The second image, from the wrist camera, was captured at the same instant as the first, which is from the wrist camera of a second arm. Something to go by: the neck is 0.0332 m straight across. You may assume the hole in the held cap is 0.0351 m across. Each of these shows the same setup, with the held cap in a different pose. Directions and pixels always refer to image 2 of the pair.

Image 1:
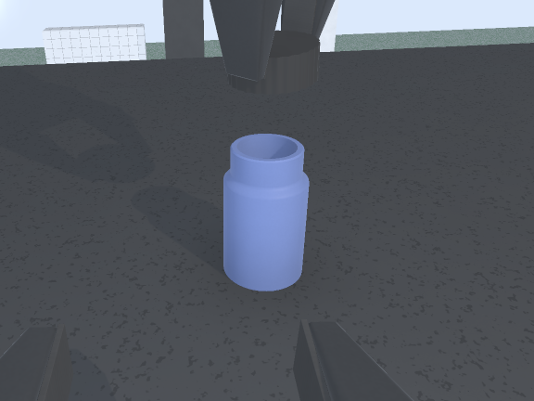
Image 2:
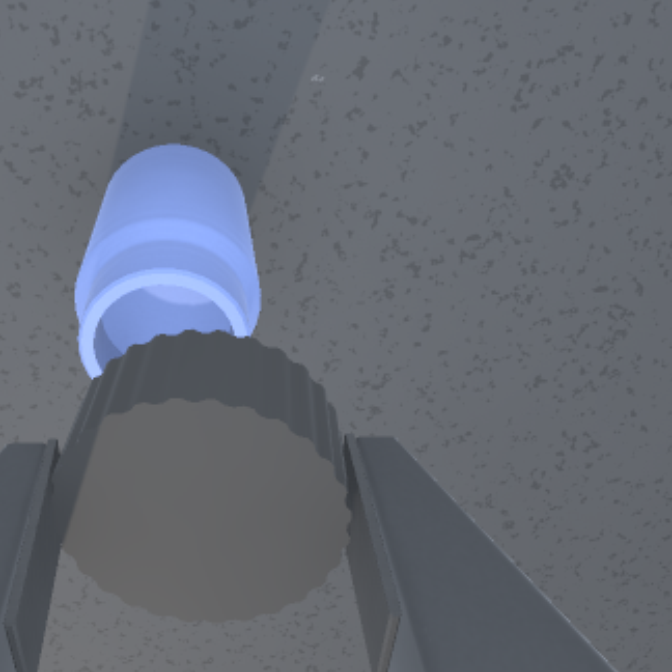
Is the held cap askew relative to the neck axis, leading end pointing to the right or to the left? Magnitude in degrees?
6 deg right
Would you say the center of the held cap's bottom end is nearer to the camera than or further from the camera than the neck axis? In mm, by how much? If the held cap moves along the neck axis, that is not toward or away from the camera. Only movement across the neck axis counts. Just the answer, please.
3 mm nearer
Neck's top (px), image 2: (164, 346)
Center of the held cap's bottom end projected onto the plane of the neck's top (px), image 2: (205, 334)

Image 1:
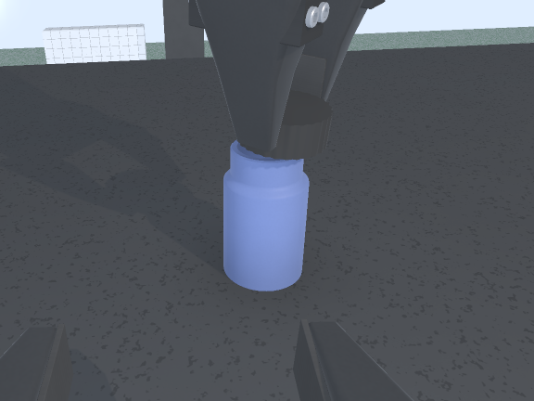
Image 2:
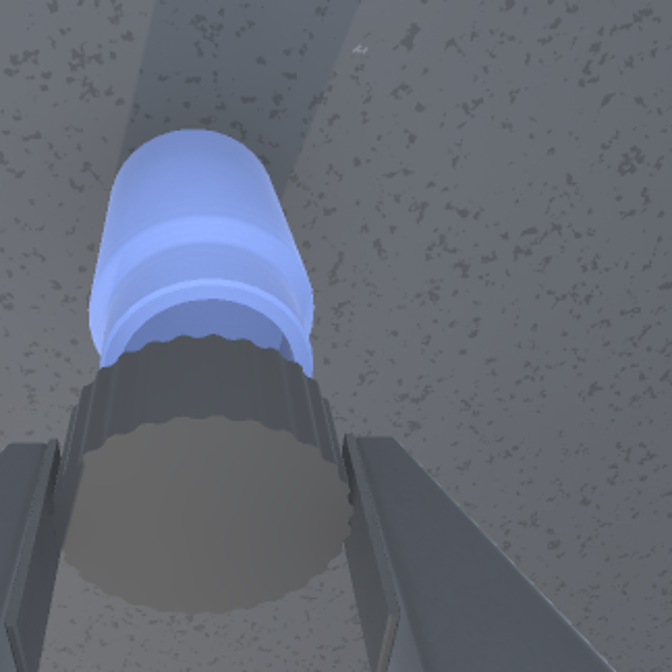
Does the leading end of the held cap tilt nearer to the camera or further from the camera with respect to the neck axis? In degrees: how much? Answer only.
5 deg nearer
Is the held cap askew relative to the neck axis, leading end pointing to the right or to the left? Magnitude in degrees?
2 deg right
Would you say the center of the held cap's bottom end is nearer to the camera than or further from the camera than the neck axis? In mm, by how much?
7 mm further
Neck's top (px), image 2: (207, 375)
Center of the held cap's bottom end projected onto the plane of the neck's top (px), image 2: (200, 412)

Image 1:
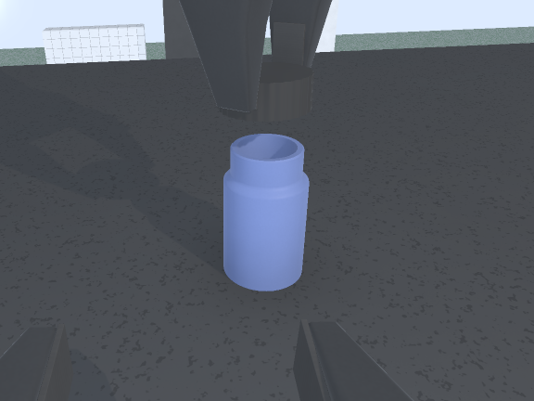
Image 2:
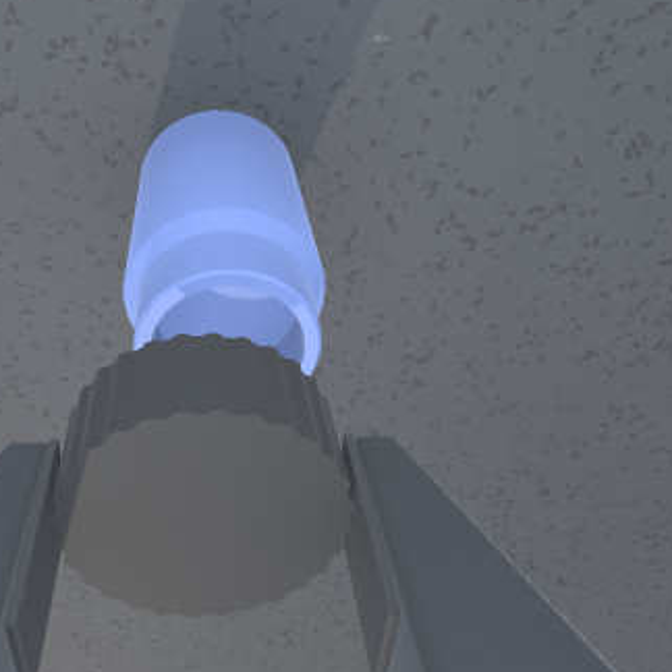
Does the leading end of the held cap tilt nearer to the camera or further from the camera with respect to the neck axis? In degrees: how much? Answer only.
2 deg further
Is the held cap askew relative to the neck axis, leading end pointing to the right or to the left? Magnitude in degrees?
1 deg left
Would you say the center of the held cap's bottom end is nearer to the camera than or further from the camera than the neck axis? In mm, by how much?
0 mm
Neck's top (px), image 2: (228, 350)
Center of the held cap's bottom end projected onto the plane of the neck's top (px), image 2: (200, 352)

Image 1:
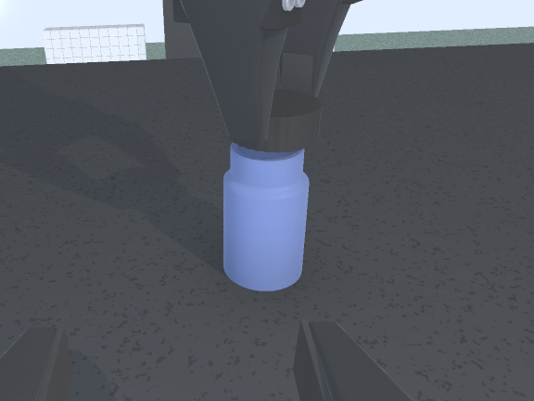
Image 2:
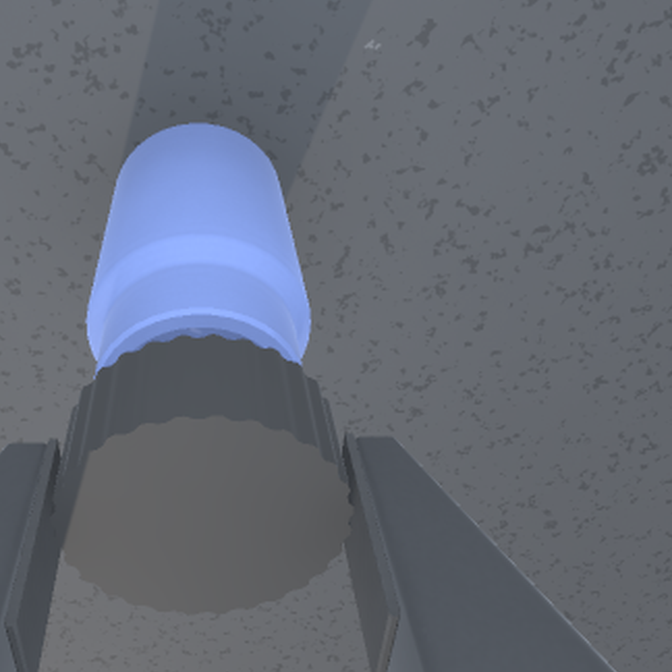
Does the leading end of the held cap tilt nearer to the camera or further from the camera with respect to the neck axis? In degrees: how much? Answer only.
0 deg
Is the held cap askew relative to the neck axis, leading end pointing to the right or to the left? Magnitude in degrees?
0 deg
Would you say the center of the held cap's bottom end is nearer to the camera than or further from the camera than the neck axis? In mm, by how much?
3 mm further
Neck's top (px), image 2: (199, 396)
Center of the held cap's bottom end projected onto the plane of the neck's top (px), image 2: (201, 409)

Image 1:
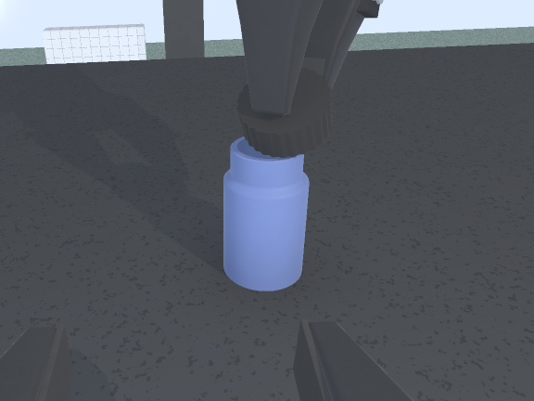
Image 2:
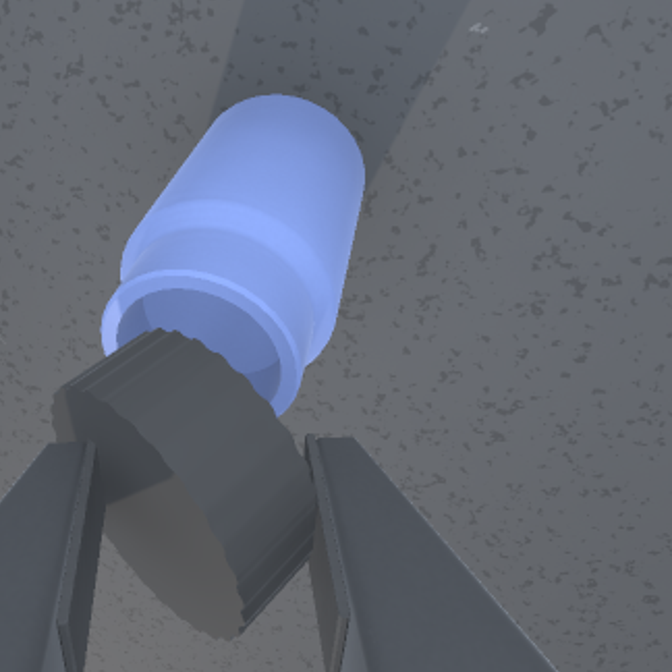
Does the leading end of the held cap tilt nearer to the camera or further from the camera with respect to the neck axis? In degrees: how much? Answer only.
12 deg nearer
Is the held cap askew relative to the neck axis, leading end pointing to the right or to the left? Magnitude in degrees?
27 deg right
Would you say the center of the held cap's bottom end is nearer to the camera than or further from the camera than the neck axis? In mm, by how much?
4 mm further
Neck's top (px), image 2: (196, 359)
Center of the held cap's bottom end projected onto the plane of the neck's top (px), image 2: (233, 395)
